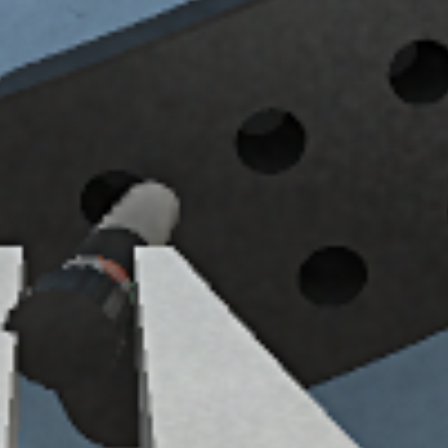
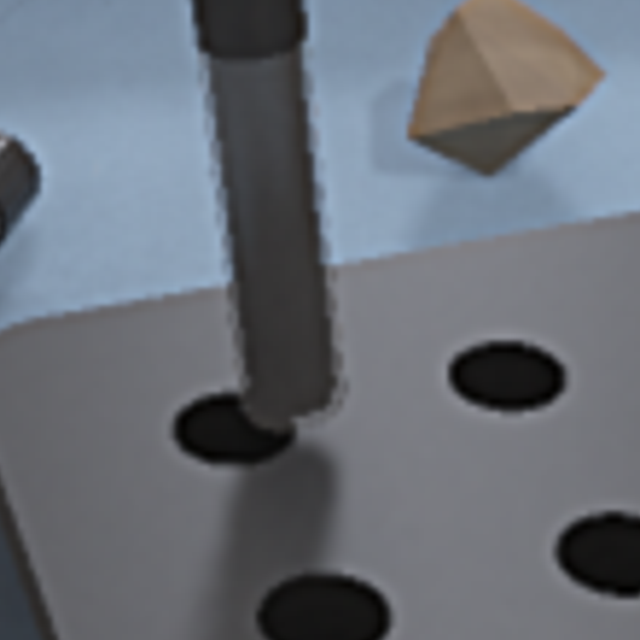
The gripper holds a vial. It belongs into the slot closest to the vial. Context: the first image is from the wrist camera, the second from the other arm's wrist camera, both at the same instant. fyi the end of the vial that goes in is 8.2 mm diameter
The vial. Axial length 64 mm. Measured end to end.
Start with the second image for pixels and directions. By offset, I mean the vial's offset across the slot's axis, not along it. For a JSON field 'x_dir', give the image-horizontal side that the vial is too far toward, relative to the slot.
right

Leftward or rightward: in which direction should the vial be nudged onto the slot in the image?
Leftward

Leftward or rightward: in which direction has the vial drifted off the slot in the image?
Rightward

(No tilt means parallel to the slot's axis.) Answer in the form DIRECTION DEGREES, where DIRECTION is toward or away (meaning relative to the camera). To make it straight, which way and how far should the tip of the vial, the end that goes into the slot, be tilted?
away 5

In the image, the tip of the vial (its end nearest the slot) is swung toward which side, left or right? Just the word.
right
